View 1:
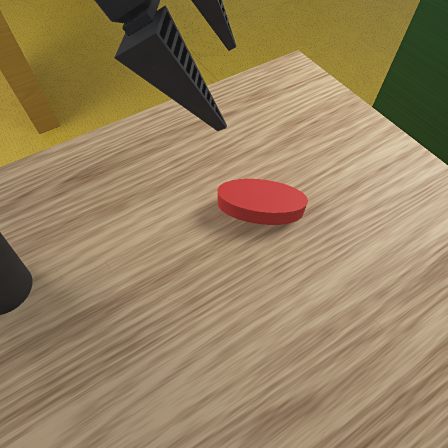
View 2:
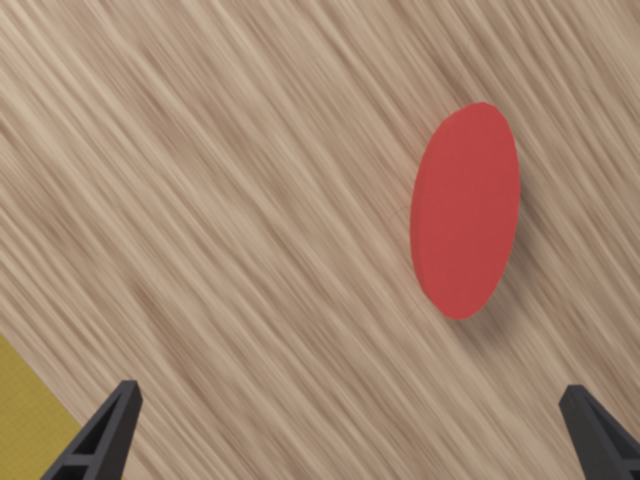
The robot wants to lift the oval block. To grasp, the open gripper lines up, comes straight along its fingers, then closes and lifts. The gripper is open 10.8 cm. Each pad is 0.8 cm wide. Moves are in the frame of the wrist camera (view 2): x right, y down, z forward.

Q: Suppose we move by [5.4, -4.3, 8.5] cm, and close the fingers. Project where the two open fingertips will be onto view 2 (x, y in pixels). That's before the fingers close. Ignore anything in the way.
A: [339, 228] and [590, 231]

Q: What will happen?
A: It's held firmly, and lifts cleanly.
